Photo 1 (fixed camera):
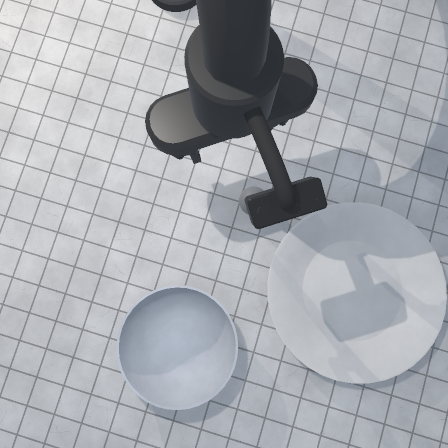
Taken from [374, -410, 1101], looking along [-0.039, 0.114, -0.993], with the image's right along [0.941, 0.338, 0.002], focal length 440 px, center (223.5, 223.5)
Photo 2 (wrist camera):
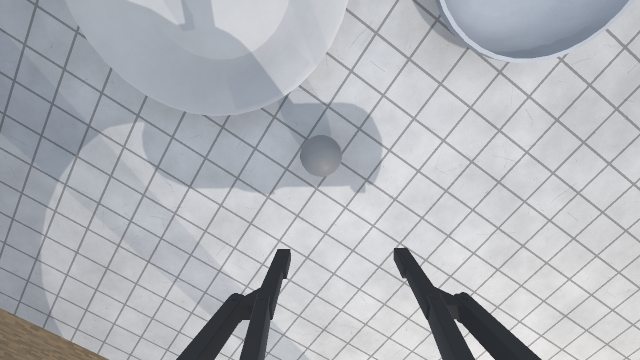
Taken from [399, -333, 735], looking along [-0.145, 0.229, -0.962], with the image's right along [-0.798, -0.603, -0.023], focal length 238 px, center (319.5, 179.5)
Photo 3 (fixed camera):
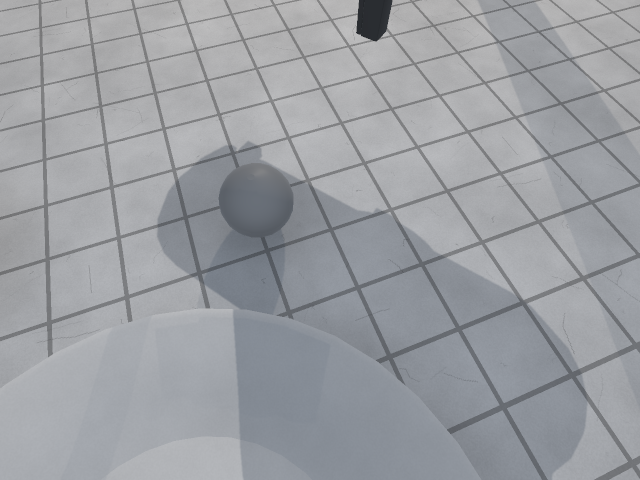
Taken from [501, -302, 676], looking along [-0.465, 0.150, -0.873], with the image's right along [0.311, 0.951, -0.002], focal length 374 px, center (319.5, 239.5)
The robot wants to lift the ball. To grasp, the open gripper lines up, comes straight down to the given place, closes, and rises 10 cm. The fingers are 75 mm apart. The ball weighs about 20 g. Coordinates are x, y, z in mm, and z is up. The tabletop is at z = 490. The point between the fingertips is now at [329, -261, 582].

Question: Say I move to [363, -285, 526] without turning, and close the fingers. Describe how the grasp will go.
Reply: It slips out as the fingers close.

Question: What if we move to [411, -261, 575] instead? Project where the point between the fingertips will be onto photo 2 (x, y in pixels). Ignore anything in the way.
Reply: [250, 186]

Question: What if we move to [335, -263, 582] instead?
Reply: [337, 247]

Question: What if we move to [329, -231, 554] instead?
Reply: [318, 259]

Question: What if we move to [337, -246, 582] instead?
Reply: [321, 262]

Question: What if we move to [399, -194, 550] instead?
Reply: [229, 243]

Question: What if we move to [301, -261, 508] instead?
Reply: [358, 227]

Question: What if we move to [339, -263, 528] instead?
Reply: [331, 214]

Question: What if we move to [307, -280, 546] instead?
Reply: [372, 229]
